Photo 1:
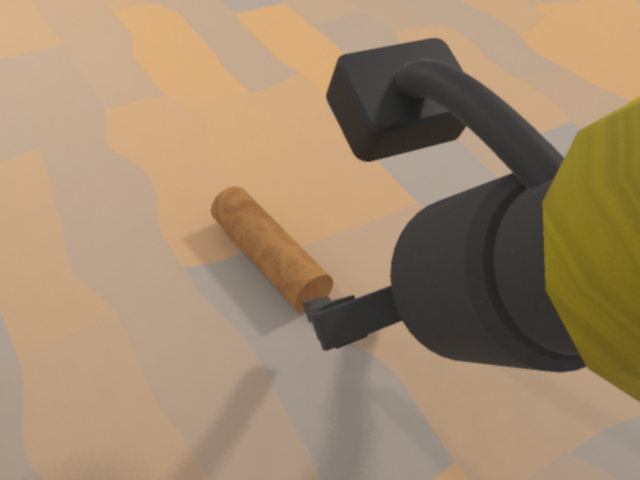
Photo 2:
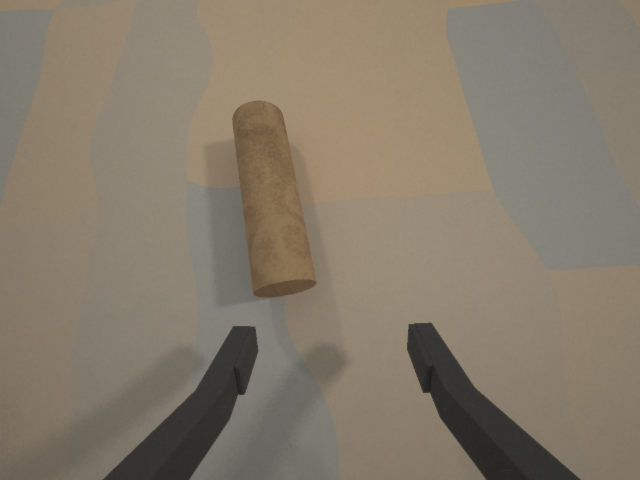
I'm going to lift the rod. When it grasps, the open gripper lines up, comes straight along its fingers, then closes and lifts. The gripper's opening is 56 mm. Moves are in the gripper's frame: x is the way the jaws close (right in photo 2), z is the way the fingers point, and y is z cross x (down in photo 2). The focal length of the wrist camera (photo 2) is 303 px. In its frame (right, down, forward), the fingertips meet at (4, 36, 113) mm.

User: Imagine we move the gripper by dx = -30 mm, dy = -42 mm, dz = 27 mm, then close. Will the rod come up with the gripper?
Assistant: No

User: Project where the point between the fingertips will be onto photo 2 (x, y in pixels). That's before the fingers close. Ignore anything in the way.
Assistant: (254, 211)
